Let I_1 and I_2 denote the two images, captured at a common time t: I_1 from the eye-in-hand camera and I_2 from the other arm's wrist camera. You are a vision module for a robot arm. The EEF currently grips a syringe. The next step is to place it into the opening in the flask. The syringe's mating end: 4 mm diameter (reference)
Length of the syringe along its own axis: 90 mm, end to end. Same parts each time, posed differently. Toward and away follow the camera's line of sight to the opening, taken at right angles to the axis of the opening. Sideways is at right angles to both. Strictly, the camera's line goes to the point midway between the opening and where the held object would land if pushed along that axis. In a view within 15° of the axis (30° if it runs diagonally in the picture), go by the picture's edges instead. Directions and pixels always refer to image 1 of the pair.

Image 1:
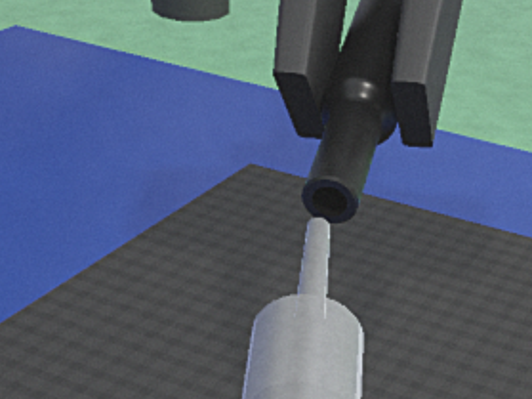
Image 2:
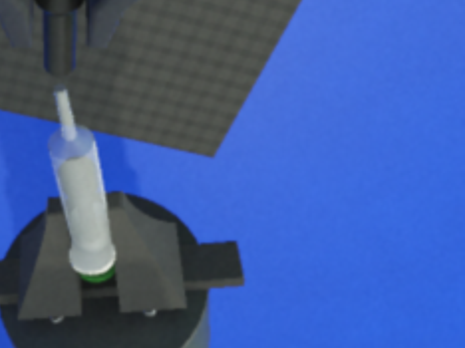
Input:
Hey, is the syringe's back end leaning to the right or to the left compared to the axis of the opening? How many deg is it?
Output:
Right, 8 degrees

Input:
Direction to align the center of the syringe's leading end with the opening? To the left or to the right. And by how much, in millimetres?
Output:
Right, 0.3 mm
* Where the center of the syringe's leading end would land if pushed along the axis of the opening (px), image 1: (329, 195)

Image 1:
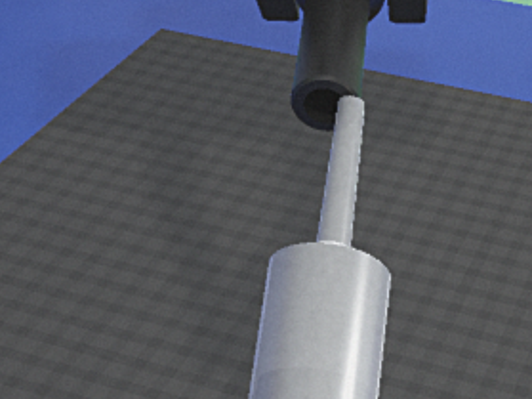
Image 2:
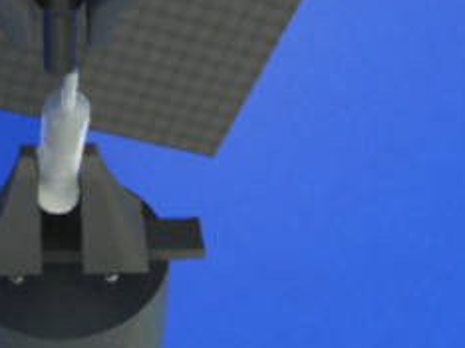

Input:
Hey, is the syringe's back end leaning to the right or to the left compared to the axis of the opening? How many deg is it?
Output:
Left, 1 degree

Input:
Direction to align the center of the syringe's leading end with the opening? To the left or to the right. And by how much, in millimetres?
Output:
Left, 3.2 mm
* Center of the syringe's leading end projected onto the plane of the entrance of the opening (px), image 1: (352, 101)

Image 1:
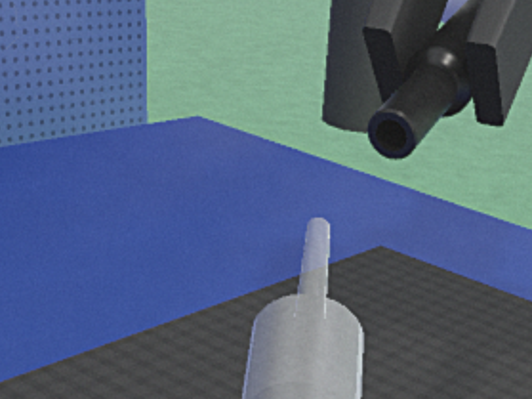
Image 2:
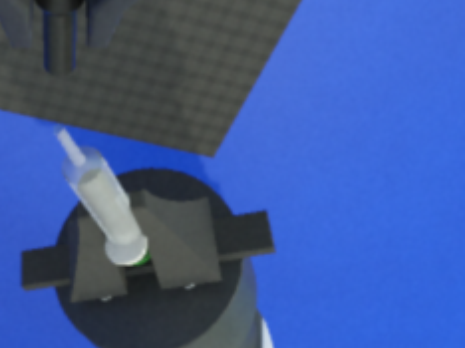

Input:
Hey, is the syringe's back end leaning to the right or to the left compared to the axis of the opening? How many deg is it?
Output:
Right, 20 degrees
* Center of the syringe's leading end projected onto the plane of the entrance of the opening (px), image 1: (388, 146)

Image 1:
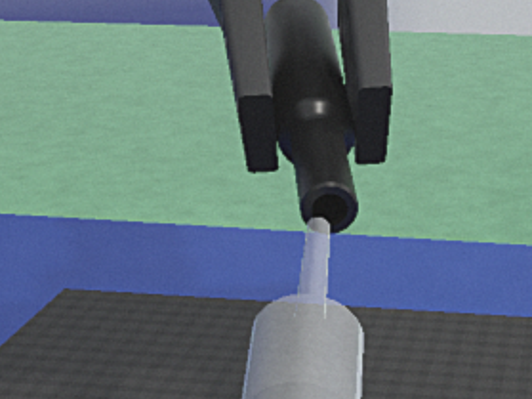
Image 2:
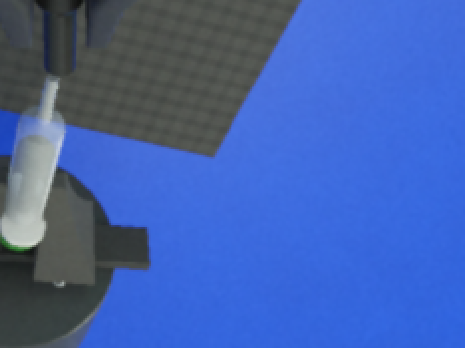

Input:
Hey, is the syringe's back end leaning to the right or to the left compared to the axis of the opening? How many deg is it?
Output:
Left, 9 degrees

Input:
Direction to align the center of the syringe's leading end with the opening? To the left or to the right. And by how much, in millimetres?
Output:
Right, 1.9 mm
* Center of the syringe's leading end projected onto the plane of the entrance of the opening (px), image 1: (316, 211)
